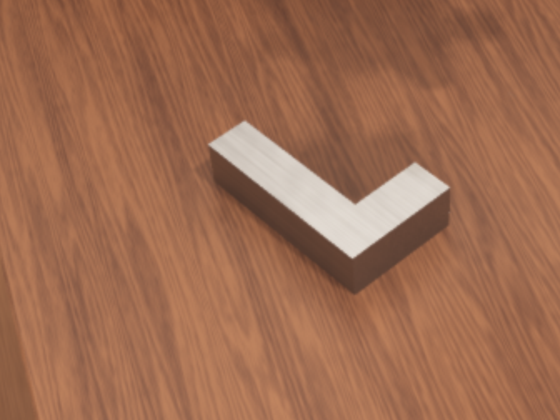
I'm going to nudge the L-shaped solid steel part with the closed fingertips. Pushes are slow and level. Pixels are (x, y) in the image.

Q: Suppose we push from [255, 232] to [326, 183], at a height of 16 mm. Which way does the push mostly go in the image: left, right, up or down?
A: right

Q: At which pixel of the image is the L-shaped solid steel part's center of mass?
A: [326, 208]

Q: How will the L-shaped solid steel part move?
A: It slides, and turns clockwise by about 25° (seen from above).
